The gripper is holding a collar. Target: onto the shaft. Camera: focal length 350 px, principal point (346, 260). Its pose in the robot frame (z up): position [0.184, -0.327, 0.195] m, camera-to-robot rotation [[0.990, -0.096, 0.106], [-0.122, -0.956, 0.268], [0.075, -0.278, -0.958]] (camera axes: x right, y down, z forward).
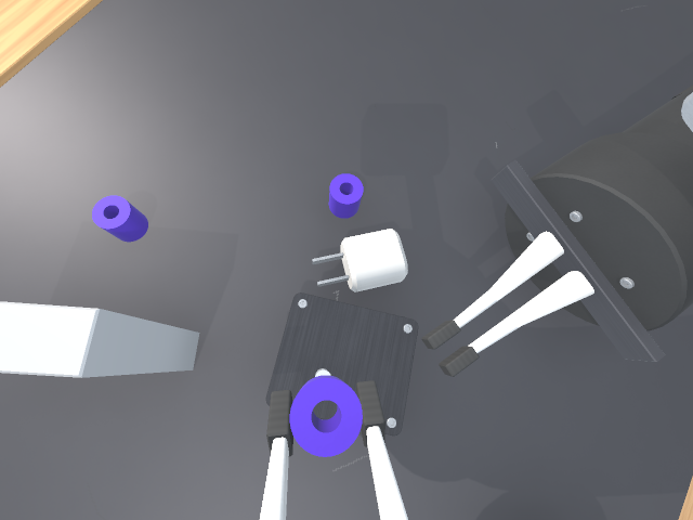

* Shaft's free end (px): (323, 378)
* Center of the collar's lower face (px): (325, 406)
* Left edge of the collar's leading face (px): (295, 406)
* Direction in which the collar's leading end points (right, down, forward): [-0.07, 0.28, 0.96]
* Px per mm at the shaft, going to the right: 2.6
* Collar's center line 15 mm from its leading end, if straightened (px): (326, 413)

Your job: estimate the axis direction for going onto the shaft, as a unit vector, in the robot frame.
[0.00, 0.00, -1.00]

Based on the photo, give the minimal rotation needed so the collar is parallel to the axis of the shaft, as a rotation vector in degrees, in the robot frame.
[0, 0, 0]

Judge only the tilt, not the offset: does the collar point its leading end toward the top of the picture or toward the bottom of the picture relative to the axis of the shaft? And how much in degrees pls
0°

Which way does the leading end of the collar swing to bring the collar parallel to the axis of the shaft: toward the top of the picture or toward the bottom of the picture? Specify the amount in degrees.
0°

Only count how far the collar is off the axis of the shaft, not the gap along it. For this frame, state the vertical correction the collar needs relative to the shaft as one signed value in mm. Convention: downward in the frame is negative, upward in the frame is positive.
+7 mm

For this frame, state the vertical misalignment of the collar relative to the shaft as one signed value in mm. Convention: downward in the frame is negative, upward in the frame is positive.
-7 mm

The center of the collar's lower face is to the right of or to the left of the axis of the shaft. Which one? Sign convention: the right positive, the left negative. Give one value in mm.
0

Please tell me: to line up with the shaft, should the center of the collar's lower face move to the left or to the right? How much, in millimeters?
0 mm
